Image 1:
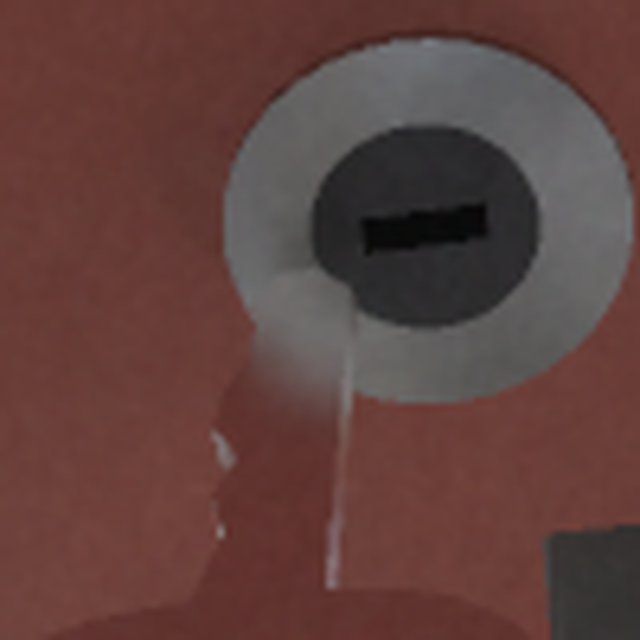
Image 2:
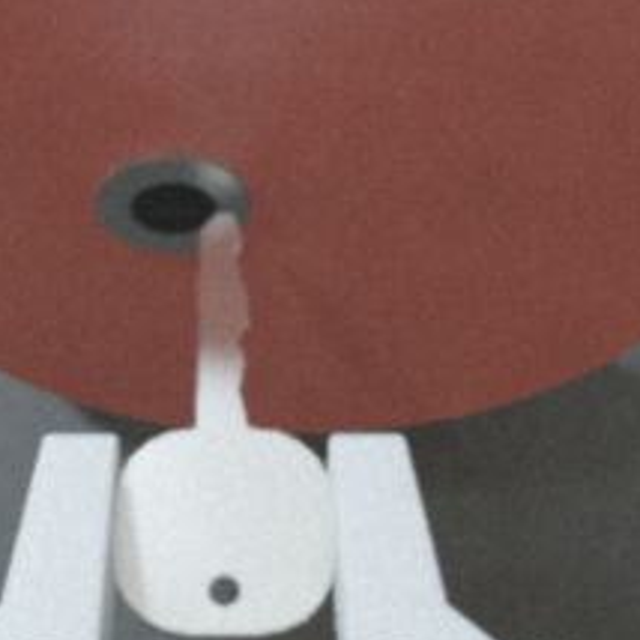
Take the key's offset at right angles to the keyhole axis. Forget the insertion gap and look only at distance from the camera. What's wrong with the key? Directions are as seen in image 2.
Too close to the camera.

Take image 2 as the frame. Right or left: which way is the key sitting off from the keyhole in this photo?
right

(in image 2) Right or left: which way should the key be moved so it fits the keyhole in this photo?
left
